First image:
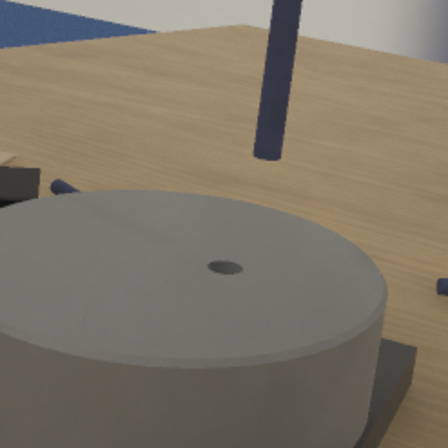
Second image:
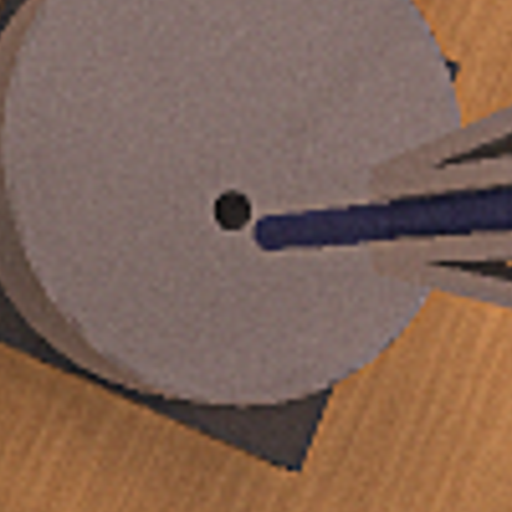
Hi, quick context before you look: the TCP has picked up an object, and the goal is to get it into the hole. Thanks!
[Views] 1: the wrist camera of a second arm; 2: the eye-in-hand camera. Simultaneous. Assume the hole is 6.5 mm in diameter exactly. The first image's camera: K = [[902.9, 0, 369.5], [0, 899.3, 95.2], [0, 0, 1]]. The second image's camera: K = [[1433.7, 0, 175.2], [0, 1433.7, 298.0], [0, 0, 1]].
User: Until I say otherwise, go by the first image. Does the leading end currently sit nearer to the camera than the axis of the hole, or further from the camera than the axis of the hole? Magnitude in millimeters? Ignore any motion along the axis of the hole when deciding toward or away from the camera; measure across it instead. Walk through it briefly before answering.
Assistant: The first image: leading end at (266, 157), hole at (225, 267)
The second image: leading end at (269, 233), hole at (232, 210)
Let g be the gap along the axis, d the offset away from the first image's camera, and s the offset to the right in the first image
s ≈ 4.7 mm
In the first image it looks 19.6 mm out along the axis: 0.93 g + 0.38 d - 0.01 s = 19.6
In the second image it looks 4.7 mm out along the axis: 0.41 g + 0.9 d - 0.18 s = 4.7
Solving: g = 22.9 mm, d = -4.3 mm
=> 4.3 mm nearer
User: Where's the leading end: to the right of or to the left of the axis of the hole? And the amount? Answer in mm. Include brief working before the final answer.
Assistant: Leading end at (266, 157), hole at (225, 267)
Gap along the axis ≈ 22.9 mm
Pushed straight in, it lands at (250, 279)
Its miss has a component of 26.3 px to the right
Scale that way ≈ 5.55 px/mm
Offset = 26.3 / 5.55 = 4.7 mm
=> 4.7 mm right
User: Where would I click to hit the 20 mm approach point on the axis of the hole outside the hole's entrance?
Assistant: (238, 163)
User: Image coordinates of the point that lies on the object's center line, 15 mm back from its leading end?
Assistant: (278, 73)
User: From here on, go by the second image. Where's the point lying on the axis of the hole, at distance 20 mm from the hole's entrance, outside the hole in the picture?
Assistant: (288, 203)
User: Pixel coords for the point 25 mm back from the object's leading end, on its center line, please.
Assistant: (358, 224)
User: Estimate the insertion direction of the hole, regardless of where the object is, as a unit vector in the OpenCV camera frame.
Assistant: [-0.37, 0.00, 0.93]
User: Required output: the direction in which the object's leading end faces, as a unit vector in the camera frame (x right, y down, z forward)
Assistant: [-0.39, 0.00, 0.92]
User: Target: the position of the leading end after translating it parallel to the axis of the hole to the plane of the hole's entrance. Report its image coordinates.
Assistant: (206, 239)
